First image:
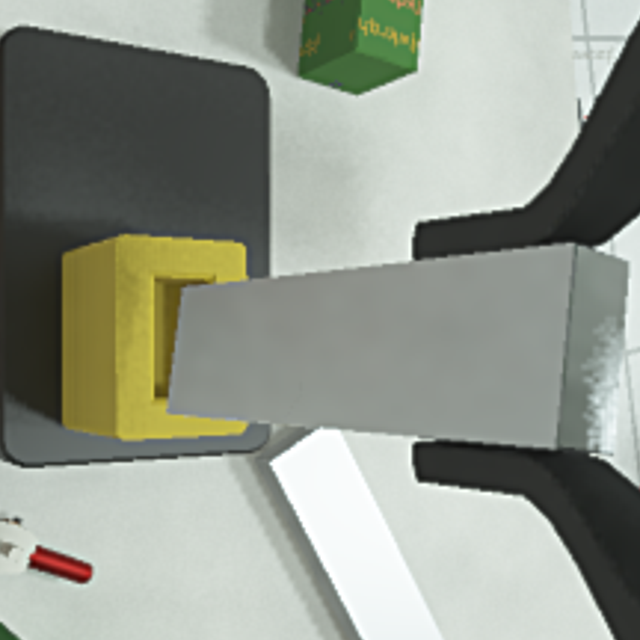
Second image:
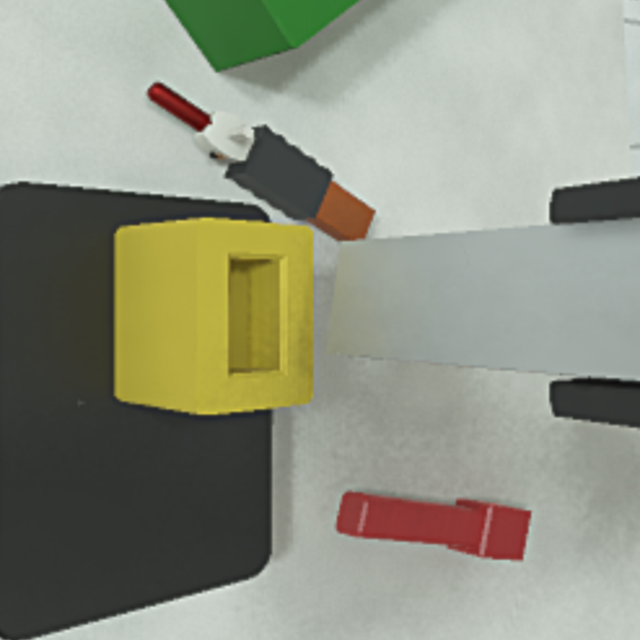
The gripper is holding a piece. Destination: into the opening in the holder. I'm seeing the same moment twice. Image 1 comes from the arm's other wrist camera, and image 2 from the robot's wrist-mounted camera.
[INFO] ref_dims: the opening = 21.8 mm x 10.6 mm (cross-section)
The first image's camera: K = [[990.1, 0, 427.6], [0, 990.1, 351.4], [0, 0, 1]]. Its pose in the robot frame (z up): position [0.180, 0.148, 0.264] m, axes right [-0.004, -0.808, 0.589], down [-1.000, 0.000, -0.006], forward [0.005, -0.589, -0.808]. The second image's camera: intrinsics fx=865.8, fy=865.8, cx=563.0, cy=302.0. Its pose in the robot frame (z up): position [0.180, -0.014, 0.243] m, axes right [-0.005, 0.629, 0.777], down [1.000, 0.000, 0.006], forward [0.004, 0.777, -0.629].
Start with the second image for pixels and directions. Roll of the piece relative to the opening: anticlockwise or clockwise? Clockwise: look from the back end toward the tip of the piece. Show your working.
Across its tip, its midline runs from [346, 355] to [360, 246]
Matched to the opening, that would run from [353, 355] to [354, 245]
So it's rolled about 8° clockwise
=> Clockwise
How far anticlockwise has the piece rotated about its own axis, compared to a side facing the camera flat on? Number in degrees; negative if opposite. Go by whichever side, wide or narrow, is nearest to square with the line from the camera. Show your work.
Across its tip, its midline runs from [346, 355] to [360, 246]
Square to the camera, that would run from [353, 355] to [354, 245]
So it's rolled about 8° clockwise
=> -8
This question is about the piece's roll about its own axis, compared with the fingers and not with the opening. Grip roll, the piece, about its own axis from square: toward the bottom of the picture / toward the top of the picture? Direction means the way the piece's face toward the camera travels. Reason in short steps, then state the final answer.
Across its tip, its midline runs from [346, 355] to [360, 246]
Square in the fingers, that would run from [353, 355] to [354, 245]
So it's rolled about 8° toward the top of the picture
=> Up
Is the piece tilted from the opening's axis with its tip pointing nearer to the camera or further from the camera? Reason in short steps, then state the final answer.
If it were straight, the piece would be seen about 37° from end-on
It's seen about 32° from end-on
Its back end leans 37 - 32 = 5° nearer to the camera, so its tip points further from the camera
=> Further
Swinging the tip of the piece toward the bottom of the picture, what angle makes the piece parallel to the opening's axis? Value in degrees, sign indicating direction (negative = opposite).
0
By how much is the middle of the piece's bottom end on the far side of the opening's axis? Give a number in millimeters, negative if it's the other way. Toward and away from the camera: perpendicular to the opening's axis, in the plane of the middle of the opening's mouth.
6.1
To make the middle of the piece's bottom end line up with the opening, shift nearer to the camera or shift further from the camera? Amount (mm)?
6.1 mm nearer
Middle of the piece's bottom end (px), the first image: [198, 354]
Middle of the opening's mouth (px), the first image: [184, 337]
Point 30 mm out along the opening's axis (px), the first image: [258, 334]
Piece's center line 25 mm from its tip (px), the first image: [284, 353]
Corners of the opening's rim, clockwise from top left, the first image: [155, 276], [211, 279], [211, 397], [156, 398]
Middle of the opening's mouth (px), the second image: [258, 315]
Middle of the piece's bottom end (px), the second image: [353, 300]
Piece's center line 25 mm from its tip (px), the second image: [438, 301]
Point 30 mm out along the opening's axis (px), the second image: [356, 318]
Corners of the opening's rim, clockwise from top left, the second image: [232, 257], [282, 260], [282, 370], [232, 374]
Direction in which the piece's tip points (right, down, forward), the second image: [-0.72, 0.00, 0.70]
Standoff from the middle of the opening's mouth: 21.2 mm
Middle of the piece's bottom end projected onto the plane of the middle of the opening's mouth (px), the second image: [286, 300]
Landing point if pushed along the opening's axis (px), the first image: [151, 354]
